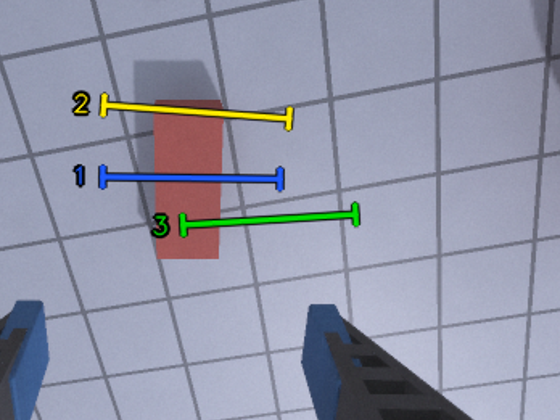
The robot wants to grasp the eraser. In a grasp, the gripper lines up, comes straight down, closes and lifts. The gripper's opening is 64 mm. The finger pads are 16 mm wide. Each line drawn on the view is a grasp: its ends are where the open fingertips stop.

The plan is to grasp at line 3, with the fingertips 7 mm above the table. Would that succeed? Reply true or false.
false
